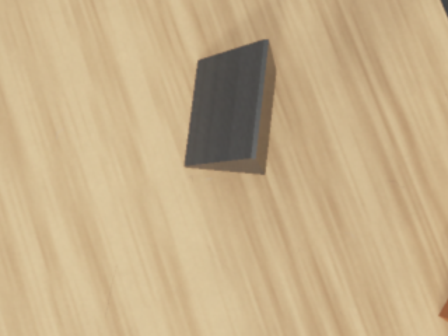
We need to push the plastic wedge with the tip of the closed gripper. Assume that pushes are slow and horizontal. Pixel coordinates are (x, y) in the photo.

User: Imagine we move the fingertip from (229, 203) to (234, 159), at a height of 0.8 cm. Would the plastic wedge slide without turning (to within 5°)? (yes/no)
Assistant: yes
